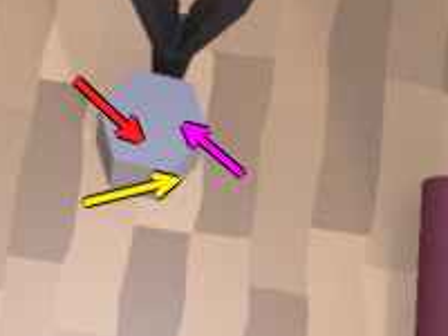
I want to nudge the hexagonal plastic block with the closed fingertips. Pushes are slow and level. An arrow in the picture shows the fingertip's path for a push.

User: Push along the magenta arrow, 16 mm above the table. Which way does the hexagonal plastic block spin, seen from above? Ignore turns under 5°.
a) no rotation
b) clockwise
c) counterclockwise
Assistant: c
